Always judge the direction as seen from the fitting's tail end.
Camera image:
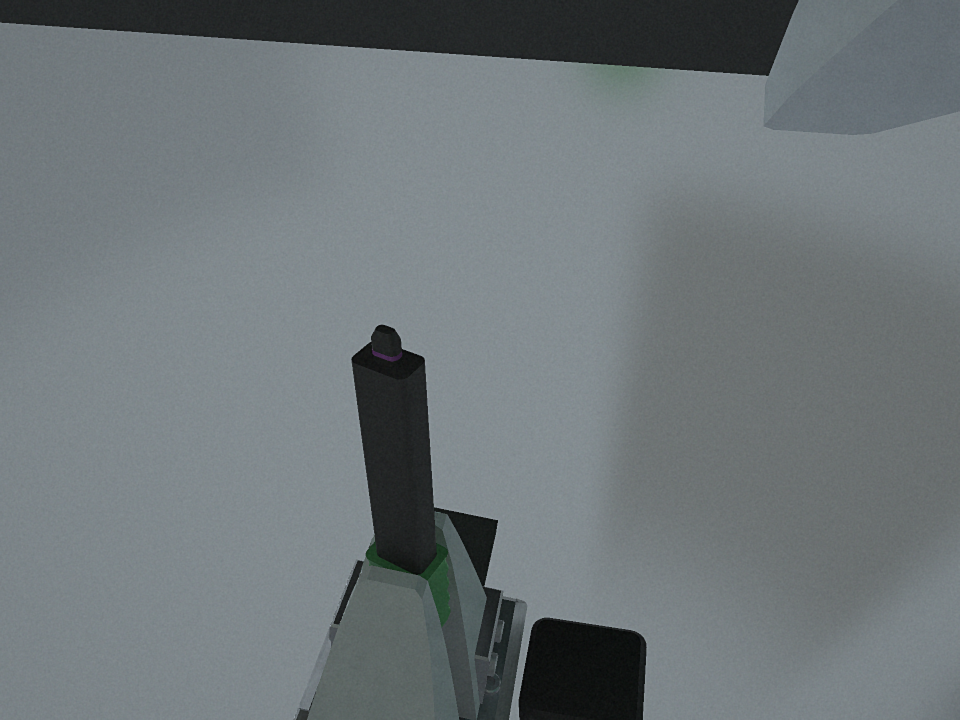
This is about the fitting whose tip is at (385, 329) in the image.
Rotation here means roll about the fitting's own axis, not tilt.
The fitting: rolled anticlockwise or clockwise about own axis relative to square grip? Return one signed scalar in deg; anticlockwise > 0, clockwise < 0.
20
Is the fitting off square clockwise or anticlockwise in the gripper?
anticlockwise
